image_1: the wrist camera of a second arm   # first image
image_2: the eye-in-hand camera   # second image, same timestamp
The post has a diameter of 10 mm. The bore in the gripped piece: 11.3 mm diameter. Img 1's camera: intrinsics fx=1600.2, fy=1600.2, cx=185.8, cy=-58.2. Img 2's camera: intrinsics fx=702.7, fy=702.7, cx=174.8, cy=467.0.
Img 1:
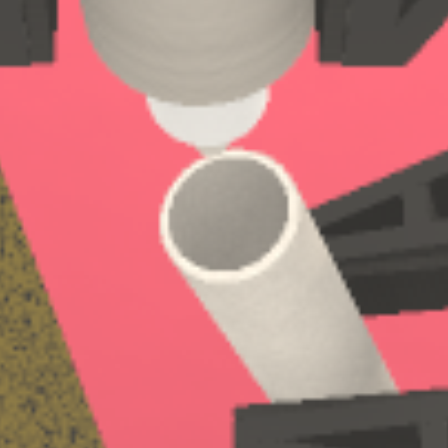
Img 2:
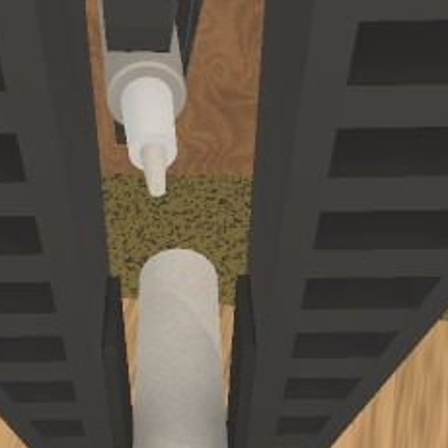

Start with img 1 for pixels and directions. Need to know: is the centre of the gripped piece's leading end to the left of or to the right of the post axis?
Right
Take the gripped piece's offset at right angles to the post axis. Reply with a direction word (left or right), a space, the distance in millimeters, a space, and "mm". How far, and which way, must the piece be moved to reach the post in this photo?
left 0.9 mm
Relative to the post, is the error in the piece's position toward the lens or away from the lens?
Away from the lens
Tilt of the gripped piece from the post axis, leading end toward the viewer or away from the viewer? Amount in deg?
Away, 6°
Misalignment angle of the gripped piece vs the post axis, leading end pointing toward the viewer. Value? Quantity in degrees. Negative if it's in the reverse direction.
-6
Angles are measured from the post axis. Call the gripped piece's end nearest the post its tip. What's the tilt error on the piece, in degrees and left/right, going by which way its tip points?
13° left
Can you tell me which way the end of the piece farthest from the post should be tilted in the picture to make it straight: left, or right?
Left
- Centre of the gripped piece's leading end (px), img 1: [228, 212]
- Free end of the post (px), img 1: [211, 138]
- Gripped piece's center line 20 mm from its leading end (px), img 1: [278, 297]
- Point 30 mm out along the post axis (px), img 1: [221, 262]
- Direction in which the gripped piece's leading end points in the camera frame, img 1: [-0.27, -0.56, -0.79]
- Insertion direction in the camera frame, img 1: [-0.05, -0.50, -0.87]
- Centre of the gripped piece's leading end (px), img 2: [178, 280]
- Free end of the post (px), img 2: [157, 190]
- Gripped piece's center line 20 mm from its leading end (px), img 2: [179, 365]
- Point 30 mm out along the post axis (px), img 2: [174, 328]
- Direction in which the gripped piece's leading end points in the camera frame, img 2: [-0.01, -0.80, 0.60]
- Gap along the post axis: 21.1 mm
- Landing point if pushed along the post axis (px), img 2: [166, 185]
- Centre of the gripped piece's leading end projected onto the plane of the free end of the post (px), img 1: [222, 119]
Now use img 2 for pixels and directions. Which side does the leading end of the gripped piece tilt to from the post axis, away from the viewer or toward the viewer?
Away
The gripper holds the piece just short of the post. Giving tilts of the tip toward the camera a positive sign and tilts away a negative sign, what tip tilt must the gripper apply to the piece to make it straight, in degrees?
+14°
